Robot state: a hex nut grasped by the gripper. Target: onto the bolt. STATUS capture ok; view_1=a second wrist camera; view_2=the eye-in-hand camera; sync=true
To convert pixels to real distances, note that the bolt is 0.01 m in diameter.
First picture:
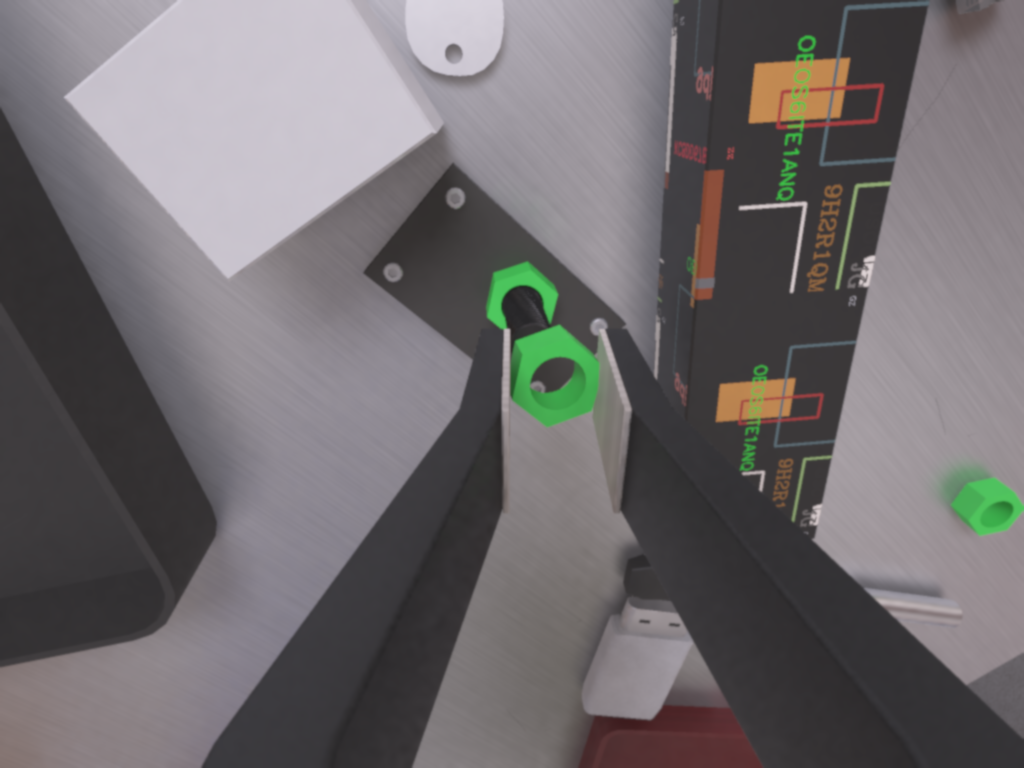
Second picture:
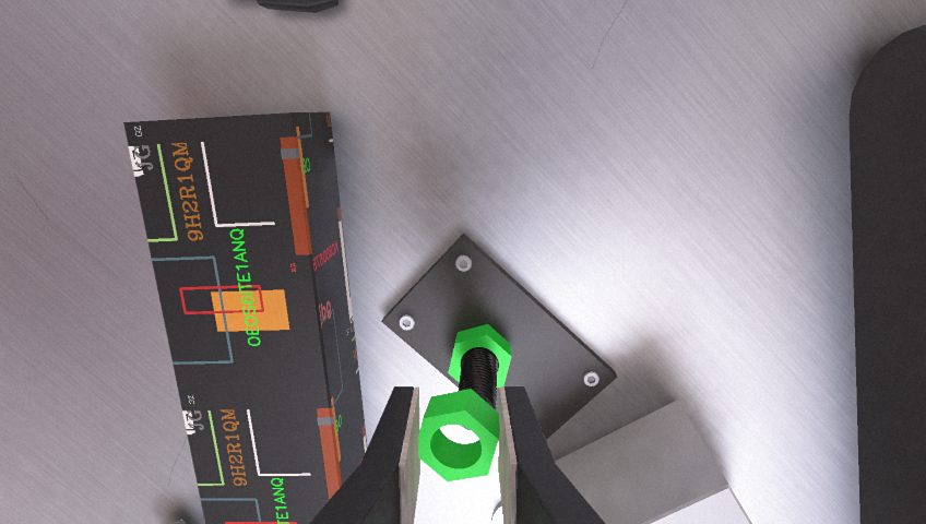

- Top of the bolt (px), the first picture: (532, 345)
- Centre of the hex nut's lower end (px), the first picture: (548, 368)
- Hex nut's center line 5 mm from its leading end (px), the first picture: (554, 377)
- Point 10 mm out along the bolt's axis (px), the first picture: (537, 365)
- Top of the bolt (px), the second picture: (475, 413)
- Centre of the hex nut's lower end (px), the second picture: (462, 422)
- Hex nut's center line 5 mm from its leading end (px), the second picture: (458, 436)
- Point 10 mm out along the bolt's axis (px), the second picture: (473, 437)
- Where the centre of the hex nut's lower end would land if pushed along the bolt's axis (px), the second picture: (464, 406)
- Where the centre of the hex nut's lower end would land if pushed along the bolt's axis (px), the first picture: (544, 353)
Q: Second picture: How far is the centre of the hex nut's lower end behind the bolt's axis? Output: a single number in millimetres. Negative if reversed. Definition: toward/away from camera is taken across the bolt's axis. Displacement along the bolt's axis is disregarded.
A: -2
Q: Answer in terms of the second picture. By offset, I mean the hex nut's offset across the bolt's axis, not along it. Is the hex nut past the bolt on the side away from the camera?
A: No
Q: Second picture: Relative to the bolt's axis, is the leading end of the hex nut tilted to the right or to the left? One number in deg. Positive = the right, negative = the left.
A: 5
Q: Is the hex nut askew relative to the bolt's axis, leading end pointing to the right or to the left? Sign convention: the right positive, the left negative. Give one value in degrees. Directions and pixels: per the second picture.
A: 5
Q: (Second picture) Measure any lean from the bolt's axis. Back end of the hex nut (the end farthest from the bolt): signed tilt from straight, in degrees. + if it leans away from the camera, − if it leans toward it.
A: 4°
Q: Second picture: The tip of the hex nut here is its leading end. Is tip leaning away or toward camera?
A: toward
